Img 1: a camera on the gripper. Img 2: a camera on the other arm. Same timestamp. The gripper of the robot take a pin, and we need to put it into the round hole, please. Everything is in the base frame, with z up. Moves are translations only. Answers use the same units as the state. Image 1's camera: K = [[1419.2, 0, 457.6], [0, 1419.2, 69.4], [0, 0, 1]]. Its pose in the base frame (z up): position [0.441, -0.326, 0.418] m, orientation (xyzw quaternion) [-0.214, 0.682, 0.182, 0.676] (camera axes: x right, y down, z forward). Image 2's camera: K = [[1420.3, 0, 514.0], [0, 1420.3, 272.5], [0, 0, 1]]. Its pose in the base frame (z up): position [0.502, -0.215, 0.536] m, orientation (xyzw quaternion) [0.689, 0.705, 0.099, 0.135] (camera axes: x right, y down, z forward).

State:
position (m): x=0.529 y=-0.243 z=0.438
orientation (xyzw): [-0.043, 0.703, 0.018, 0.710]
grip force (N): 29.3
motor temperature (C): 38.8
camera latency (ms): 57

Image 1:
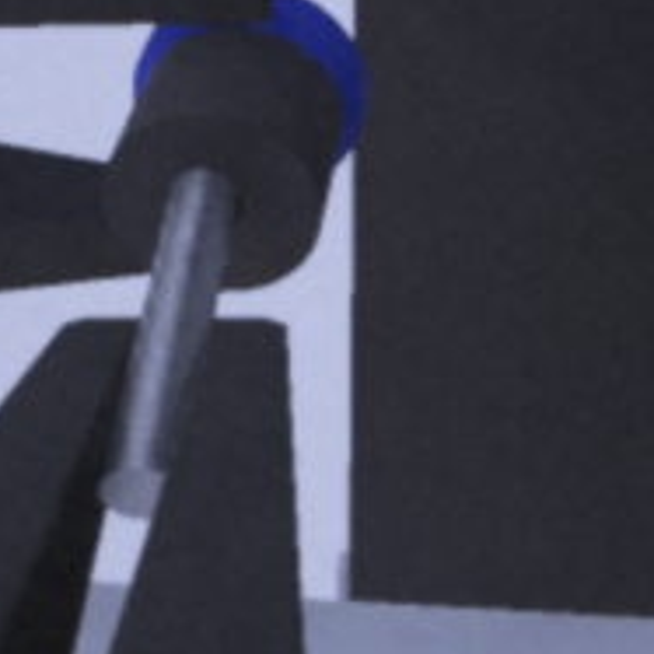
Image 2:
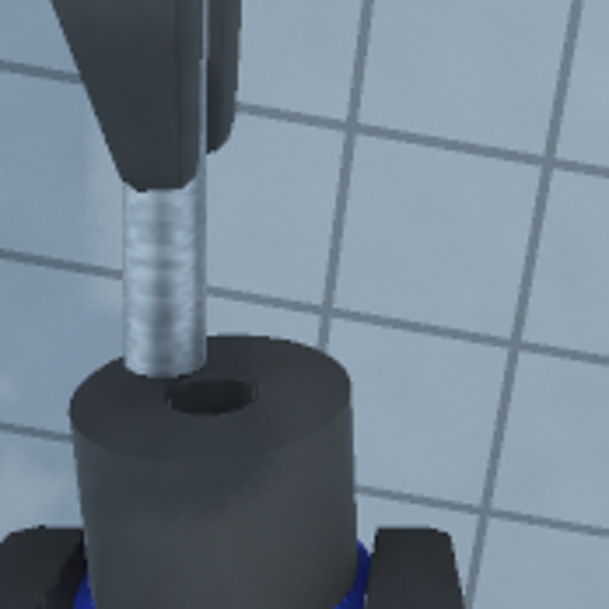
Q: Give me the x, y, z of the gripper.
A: x=0.529 y=-0.243 z=0.438
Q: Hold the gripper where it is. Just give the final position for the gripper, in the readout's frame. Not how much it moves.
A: x=0.529 y=-0.243 z=0.438
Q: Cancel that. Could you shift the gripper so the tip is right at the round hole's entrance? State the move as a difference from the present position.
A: x=0.003 y=0.003 z=0.000
